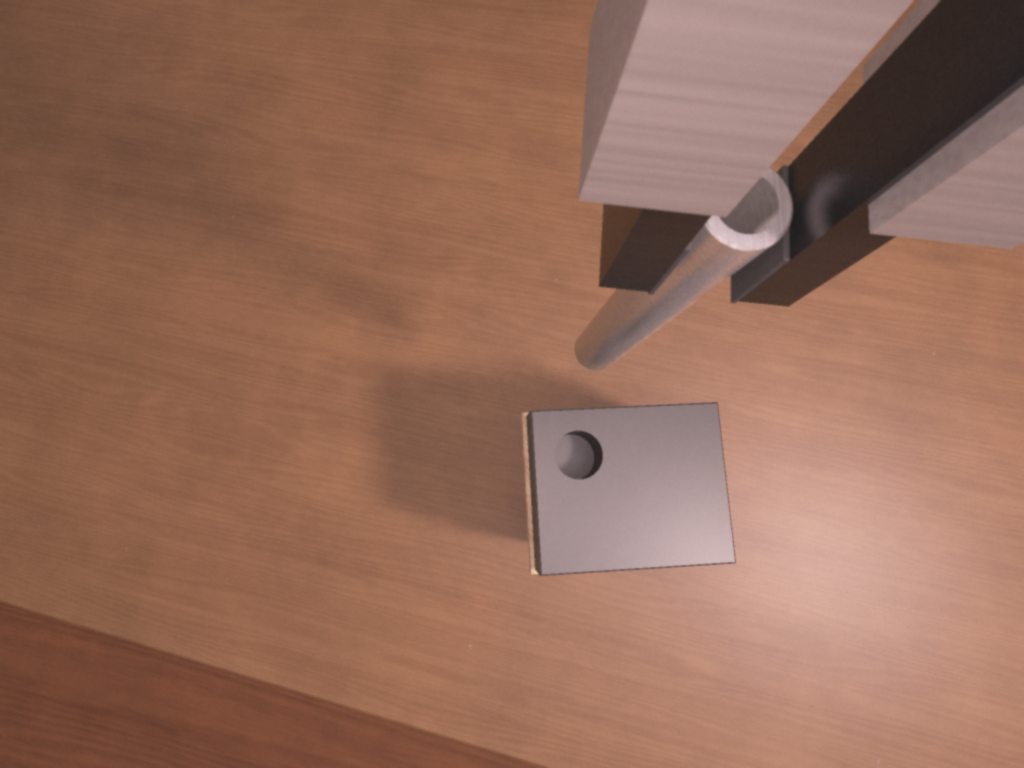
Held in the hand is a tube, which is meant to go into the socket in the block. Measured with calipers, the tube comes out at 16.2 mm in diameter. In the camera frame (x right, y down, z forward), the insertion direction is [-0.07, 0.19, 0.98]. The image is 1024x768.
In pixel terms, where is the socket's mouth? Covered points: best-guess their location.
(578, 454)
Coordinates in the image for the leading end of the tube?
(595, 349)
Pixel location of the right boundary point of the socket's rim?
(603, 454)
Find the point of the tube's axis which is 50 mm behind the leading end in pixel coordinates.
(625, 320)
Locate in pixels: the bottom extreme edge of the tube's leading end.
(595, 370)
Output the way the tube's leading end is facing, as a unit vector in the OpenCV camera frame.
[-0.06, 0.15, 0.99]
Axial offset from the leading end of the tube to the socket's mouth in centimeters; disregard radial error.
Unclear when looking along the axis: probably 1.40 to 4.20 cm. A side view would settle it.
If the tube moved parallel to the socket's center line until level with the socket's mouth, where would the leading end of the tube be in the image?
(584, 362)
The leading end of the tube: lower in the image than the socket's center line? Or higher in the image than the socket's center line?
Higher
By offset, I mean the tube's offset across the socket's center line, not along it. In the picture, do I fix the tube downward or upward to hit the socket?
Fix it downward in the picture.
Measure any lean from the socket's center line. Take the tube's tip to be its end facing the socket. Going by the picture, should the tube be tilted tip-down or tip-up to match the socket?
tip-down
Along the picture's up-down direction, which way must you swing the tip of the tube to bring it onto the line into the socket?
Downward
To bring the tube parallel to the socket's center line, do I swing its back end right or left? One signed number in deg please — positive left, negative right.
0
